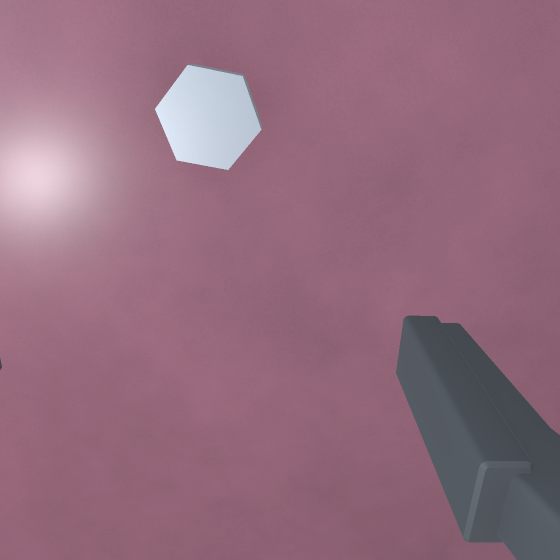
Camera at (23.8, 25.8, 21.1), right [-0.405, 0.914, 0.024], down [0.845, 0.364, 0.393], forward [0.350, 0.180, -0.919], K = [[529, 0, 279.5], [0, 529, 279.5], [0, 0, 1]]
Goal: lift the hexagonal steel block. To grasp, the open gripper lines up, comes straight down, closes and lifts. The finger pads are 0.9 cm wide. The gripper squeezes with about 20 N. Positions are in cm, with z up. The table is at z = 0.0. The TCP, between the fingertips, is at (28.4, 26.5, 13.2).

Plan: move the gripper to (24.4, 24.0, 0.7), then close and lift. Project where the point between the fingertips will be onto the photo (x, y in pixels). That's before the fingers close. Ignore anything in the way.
(213, 49)

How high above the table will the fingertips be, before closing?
0.7 cm

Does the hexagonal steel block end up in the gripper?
No

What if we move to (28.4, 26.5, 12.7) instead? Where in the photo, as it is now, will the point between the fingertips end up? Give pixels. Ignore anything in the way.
(204, 328)

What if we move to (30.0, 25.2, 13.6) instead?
(93, 402)
